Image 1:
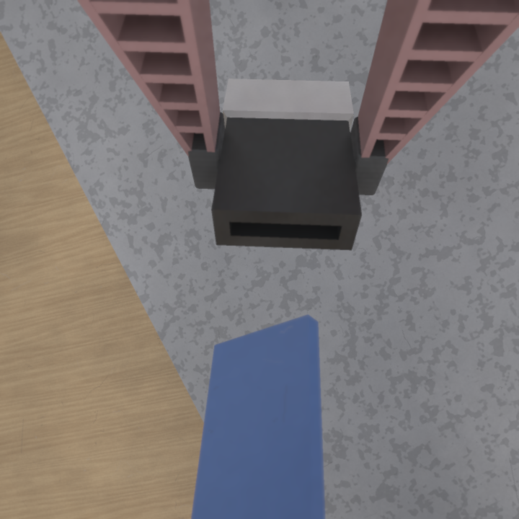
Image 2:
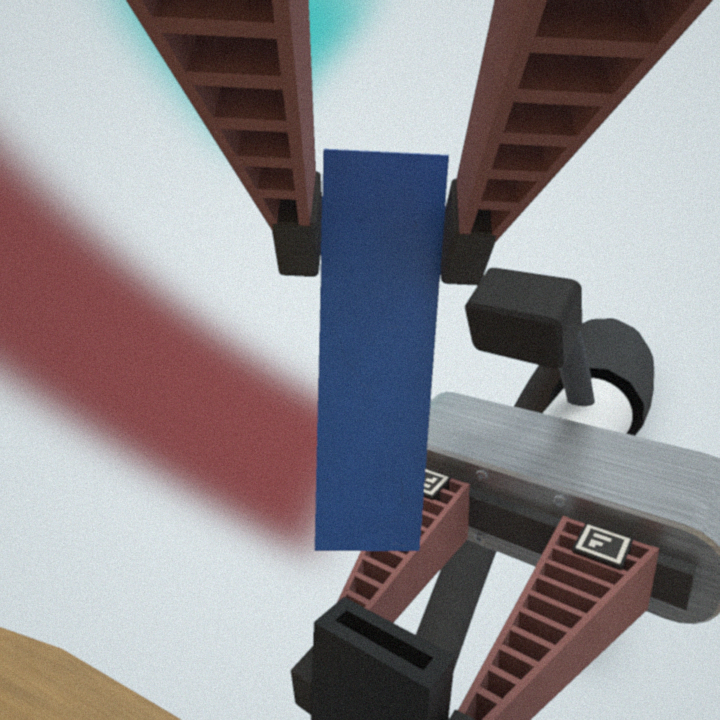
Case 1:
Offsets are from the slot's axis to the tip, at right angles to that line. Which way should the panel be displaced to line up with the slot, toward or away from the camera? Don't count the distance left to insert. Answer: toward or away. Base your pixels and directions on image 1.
toward

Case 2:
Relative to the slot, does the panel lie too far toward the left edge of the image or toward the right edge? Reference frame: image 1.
It lies too far toward the left edge.

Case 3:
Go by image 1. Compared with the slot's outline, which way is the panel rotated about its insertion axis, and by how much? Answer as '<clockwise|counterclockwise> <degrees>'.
counterclockwise 39

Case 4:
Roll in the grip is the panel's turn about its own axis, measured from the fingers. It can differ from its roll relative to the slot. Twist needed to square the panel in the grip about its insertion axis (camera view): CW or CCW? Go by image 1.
CW

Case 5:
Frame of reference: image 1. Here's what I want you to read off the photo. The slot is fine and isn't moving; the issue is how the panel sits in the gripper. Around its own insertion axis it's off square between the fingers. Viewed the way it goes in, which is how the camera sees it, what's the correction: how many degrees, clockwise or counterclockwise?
4 degrees clockwise

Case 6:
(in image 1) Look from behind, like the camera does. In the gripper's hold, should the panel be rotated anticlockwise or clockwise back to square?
It should be rotated clockwise by 4 degrees.
